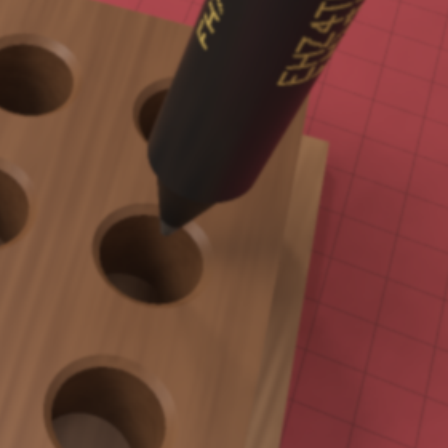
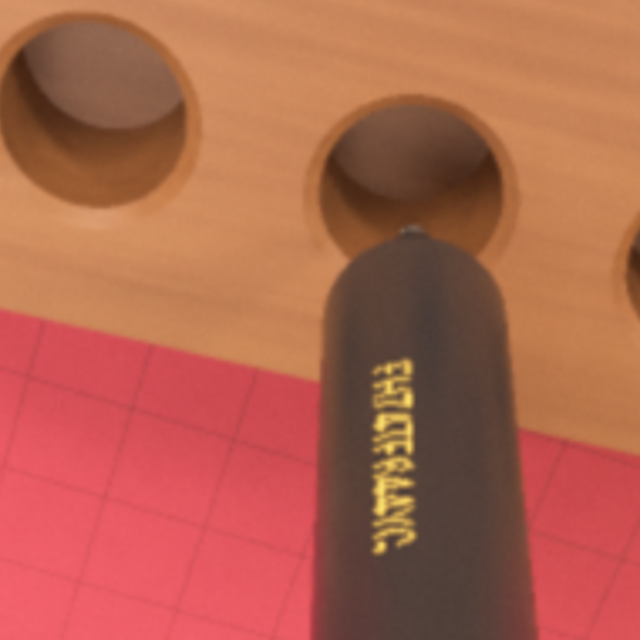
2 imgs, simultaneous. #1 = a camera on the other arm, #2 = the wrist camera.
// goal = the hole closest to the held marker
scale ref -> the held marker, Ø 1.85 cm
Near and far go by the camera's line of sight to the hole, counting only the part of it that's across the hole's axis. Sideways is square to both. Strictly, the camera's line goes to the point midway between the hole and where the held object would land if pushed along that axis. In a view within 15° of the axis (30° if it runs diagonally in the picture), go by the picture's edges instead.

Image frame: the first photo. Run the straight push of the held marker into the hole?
Yes. It's lined up and straight, so slide it straight in.
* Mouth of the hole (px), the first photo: (153, 253)
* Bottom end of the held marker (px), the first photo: (165, 231)
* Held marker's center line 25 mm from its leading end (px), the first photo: (207, 148)
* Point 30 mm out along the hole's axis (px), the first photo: (200, 159)
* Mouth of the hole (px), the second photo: (411, 201)
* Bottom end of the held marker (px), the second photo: (412, 233)
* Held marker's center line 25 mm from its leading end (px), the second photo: (415, 334)
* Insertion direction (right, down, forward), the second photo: [-0.02, -0.62, 0.79]
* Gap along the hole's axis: 7.9 mm
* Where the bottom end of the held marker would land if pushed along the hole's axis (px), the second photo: (411, 204)
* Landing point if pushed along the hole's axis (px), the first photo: (154, 253)
